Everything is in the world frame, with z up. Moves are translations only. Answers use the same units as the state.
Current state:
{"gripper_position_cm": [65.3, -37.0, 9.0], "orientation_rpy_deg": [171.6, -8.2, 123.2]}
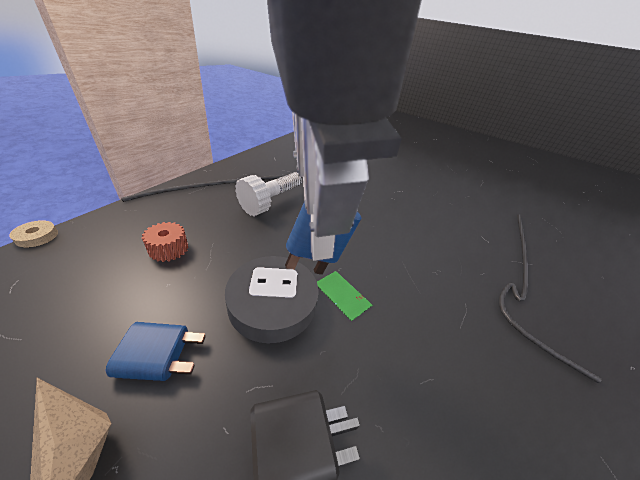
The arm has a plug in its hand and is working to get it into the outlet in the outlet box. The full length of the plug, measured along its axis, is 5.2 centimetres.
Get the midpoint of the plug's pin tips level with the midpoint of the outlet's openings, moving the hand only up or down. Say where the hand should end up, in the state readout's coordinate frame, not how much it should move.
[65.3, -37.0, 4.3]
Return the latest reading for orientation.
[171.6, -8.2, 123.2]
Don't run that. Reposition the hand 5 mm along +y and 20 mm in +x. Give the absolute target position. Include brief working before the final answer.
Now at [65.3, -37.0, 9.0]
Move by [2.0, 0.5, 0.0]
x: 65.3 + 2.0 = 67.3
y: -37.0 + 0.5 = -36.5
z: 9.0 + 0.0 = 9.0
Answer: [67.3, -36.5, 9.0]
